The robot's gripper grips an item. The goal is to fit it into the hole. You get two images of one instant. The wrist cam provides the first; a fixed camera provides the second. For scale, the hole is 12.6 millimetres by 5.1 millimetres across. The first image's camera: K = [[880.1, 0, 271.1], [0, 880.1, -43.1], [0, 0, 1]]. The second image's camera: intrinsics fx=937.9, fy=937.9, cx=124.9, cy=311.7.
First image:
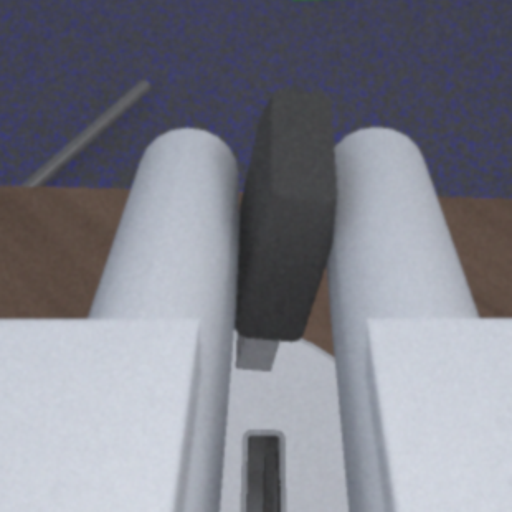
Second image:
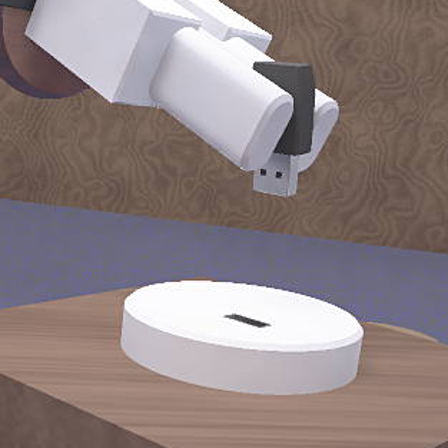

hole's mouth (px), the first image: (263,477)
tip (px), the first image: (254,326)
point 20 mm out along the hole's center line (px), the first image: (267,412)
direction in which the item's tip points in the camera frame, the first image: [-0.16, 0.80, 0.58]
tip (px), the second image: (274,192)
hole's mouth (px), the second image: (247,320)
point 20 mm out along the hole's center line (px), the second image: (255,253)
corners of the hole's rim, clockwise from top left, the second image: (224,316), (235,314), (269,324), (259,327)
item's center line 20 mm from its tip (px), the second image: (278,120)
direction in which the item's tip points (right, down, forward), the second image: [-0.01, 0.94, 0.35]
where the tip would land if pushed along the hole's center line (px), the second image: (257,321)
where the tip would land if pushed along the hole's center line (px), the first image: (248,463)
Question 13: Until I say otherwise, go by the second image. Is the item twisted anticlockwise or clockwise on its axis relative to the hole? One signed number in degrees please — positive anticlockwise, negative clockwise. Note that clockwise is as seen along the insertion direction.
0
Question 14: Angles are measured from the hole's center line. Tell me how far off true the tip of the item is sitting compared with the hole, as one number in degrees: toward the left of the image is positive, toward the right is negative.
-4°
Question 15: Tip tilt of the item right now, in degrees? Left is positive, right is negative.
-4°
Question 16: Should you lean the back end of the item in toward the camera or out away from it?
away
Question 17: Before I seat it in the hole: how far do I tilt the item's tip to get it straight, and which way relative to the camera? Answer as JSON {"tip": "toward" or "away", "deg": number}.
{"tip": "toward", "deg": 6}
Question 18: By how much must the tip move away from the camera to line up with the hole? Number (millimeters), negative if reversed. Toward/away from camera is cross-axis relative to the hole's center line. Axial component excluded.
-0.8
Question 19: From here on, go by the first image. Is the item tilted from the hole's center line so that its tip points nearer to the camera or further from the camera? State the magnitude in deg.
0°
